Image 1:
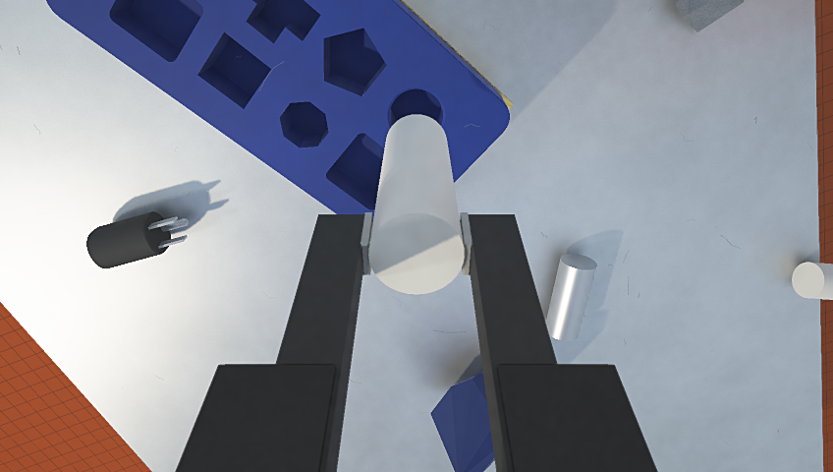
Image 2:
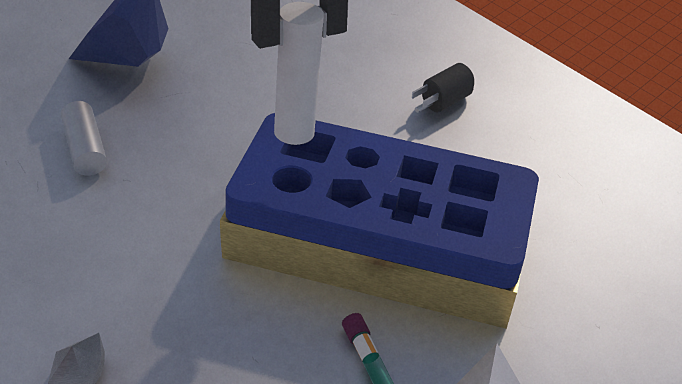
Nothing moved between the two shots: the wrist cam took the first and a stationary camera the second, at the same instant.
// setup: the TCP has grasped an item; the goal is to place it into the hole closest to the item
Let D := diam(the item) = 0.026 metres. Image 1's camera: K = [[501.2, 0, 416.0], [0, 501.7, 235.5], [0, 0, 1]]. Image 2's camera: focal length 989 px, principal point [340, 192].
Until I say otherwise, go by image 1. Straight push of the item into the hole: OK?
Yes. It's lined up and straight, so push it straight in.
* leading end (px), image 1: [416, 144]
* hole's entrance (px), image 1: [416, 116]
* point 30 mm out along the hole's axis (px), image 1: [416, 137]
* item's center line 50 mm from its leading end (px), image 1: [416, 195]
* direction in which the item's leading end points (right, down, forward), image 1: [0.00, -0.50, 0.87]
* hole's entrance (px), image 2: [291, 178]
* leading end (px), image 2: [294, 132]
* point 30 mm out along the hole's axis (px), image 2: [293, 143]
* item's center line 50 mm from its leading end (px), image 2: [298, 67]
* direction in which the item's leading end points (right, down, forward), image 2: [-0.08, 0.75, 0.65]
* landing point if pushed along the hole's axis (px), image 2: [291, 178]
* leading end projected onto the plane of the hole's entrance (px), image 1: [416, 116]
